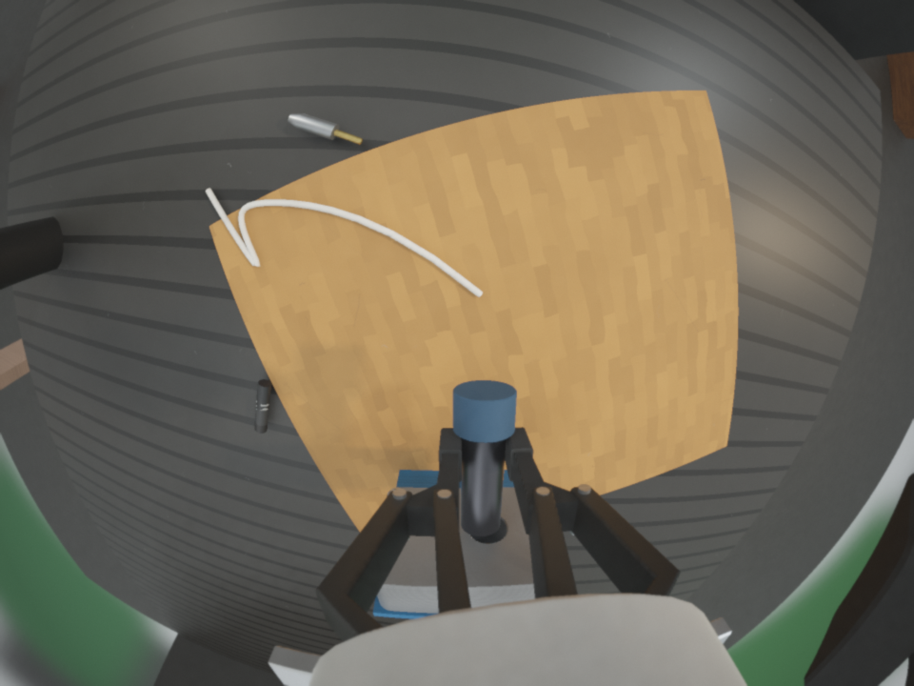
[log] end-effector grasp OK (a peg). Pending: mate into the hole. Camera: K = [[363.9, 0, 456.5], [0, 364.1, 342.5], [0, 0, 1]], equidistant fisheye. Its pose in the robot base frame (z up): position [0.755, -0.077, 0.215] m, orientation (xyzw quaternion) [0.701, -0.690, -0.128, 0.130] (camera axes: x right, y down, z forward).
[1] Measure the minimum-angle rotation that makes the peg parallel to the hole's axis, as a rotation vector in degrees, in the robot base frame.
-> [0, -9, 0]
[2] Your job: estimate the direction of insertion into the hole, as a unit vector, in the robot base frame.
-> [-1.00, -0.02, 0.00]
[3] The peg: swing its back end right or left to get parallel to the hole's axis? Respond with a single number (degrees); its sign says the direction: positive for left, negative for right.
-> -1
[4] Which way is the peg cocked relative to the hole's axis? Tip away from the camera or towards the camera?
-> Towards
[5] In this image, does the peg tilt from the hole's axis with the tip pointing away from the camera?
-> No
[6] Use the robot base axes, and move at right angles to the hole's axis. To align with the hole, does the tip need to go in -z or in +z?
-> -z
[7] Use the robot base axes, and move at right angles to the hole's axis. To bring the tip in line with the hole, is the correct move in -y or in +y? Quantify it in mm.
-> -y, 4.3 mm
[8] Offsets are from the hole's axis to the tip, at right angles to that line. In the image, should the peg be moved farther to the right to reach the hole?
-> Yes
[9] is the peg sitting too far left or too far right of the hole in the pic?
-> too far left
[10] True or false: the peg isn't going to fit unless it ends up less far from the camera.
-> False
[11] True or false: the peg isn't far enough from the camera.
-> True
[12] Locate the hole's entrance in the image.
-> (487, 527)
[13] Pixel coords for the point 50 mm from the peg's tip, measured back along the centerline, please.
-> (483, 442)
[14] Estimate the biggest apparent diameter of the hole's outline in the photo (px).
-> 39 px
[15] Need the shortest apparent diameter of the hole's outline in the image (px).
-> 29 px
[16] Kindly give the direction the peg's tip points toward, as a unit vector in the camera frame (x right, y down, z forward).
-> [0.00, 0.98, 0.21]
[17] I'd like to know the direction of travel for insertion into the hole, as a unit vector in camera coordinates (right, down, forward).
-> [0.00, 0.93, 0.36]
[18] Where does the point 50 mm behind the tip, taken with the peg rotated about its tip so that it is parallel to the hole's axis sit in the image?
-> (484, 451)
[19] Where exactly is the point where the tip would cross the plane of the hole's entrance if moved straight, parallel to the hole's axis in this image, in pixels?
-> (480, 530)
